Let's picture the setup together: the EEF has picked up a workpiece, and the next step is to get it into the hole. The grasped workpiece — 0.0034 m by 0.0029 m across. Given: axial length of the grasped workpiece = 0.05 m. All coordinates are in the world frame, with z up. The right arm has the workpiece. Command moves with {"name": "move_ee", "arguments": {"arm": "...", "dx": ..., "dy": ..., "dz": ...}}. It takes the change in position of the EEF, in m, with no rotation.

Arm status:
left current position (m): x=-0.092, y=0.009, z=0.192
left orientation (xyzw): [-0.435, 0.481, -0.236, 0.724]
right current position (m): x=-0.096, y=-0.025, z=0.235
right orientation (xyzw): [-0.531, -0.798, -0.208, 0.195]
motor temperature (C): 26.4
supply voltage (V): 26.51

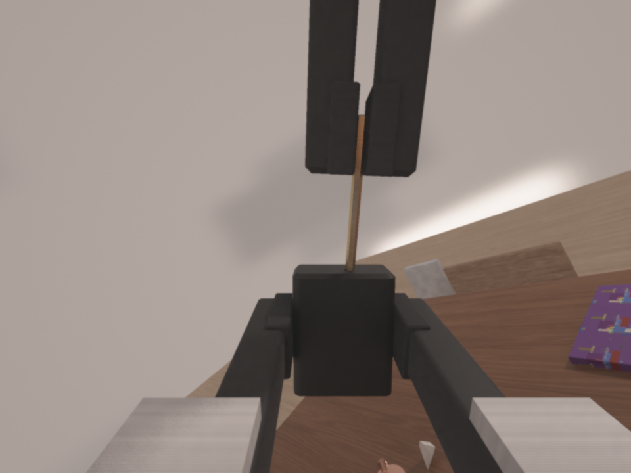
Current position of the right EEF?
x=-0.096, y=-0.025, z=0.235
